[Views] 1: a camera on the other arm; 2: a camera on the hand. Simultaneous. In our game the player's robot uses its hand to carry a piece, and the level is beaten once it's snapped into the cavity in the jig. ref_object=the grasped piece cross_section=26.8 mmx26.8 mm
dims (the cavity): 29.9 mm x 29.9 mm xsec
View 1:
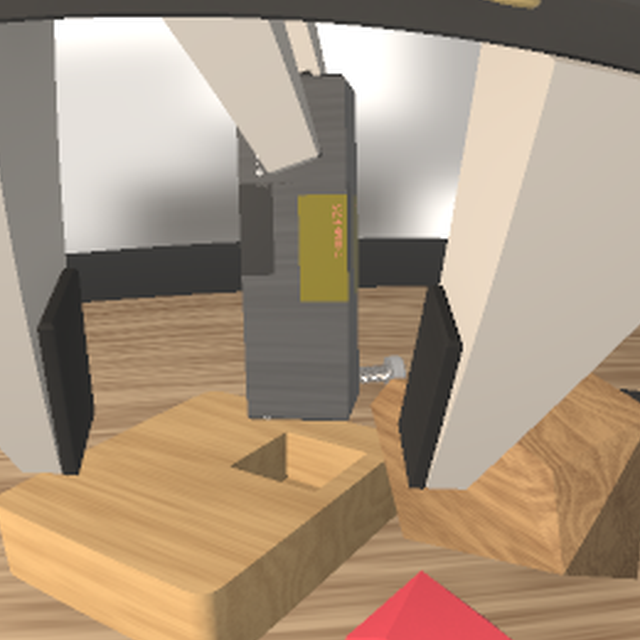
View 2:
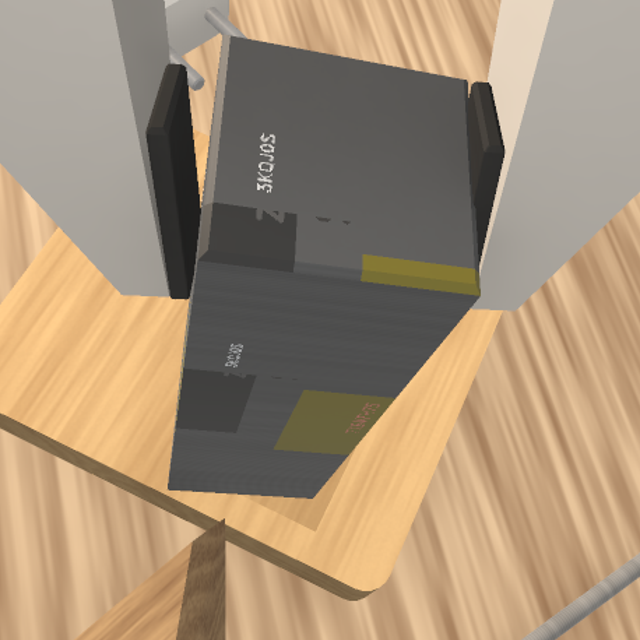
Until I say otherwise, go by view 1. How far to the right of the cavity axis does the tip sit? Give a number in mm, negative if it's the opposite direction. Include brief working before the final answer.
Tip at x=306, y=407, cavity at x=299, y=459
Gap along the axis ≈ 20.0 mm
Pushed straight in, it lands at x=306, y=472
Its miss has a component of 7.0 px to the right
Scale that way ≈ 3.41 px/mm
Offset = 7.0 / 3.41 = 2.1 mm
Final answer: 2.1
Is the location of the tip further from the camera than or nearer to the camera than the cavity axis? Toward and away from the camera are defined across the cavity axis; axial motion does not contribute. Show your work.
View 1: tip at x=306, y=407, cavity at x=299, y=459
View 2: tip at x=246, y=426, cavity at x=284, y=438
Let g be the gap along the axis, d the offset away from view 1's camera, and s the offset to the right in view 1
s ≈ 2.0 mm
In view 1 it looks 14.4 mm out along the axis: 0.9 g + 0.44 d = 14.4
In view 2 it looks -7.6 mm across the axis (right is positive): 0.97 d + 0.25 s = -7.6
Solving: g = 20.1 mm, d = -8.4 mm
Final answer: nearer
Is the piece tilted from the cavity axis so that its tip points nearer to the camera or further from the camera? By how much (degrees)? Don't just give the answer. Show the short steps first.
If it were straight, the piece would be seen about 68° from end-on
It's seen about 75° from end-on
Its tail end leans 75 - 68 = 7° further from the camera, so its tip points nearer to the camera
Final answer: nearer, 7 deg
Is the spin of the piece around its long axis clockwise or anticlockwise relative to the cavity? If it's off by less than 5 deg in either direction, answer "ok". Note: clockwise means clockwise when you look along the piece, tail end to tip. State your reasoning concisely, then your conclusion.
Across its tip, its midline runs from x=261, y=406 to x=351, y=408
Matched to the cavity, that would run from x=269, y=402 to x=345, y=413
So it's rolled about 24° anticlockwise
Final answer: anticlockwise
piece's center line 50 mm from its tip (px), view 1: x=301, y=226
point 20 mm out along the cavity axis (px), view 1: x=298, y=397
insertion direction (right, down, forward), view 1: [0.01, 0.88, 0.47]
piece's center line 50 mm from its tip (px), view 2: x=287, y=318
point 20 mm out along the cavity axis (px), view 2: x=288, y=411
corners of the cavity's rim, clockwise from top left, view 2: x=255, y=352, x=374, y=409, x=315, y=531, x=188, y=469
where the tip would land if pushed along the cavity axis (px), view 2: x=246, y=452
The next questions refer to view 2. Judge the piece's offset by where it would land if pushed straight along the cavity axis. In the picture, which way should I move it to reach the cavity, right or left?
right
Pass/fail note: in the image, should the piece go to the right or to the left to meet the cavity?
To the right
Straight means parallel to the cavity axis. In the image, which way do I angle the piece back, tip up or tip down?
Tip up
